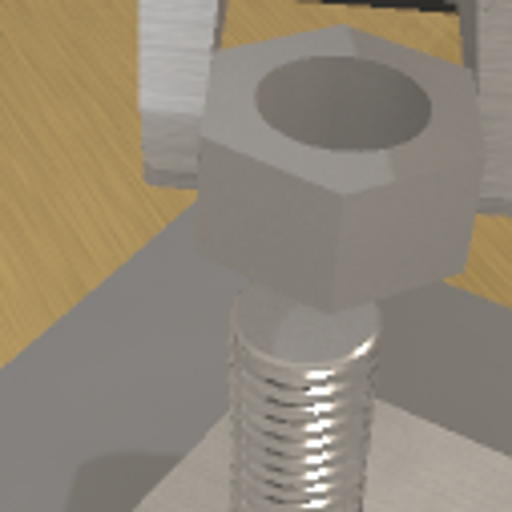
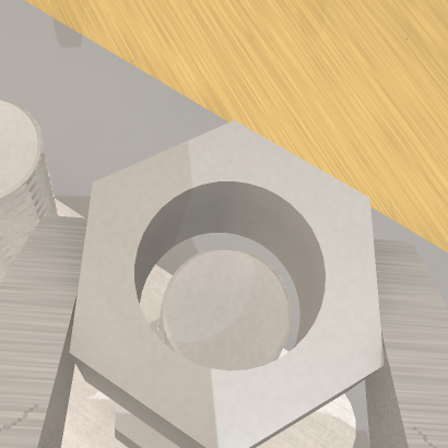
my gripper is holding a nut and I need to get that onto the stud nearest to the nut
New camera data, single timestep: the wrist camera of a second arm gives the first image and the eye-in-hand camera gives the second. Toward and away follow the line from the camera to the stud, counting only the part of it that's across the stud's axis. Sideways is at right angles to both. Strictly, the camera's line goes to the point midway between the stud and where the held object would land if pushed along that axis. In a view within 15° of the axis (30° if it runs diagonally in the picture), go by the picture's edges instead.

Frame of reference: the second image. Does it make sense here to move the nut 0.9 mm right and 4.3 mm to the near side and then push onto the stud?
Not yet. That move goes the wrong way. Tilt the nut's tail end 2.1° right and 2.2° to the far side, pivoting on its bottom. Shift the nut 0.9 mm right and 4.3 mm to the far side. Then guide it straight on.
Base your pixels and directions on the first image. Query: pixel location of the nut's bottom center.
[330, 217]
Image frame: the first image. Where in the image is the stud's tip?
[306, 313]
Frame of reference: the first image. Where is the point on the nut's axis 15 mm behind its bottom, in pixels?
[342, 115]
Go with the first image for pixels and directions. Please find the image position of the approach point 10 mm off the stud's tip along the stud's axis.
[309, 252]
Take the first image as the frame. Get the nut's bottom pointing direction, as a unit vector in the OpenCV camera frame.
[0.00, 0.86, 0.50]
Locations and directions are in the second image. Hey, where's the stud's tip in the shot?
[227, 309]
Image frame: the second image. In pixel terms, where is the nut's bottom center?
[220, 309]
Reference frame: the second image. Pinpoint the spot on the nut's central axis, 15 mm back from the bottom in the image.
[229, 274]
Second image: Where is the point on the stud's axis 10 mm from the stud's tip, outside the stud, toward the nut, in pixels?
[236, 289]
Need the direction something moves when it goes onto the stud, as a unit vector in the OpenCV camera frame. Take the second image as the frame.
[-0.13, 0.53, 0.84]
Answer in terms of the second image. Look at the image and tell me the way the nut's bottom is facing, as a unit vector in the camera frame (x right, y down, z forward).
[-0.08, 0.52, 0.85]
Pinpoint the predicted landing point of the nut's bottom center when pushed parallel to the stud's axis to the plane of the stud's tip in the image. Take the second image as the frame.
[210, 333]
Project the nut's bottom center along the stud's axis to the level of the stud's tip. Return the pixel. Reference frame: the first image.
[326, 295]
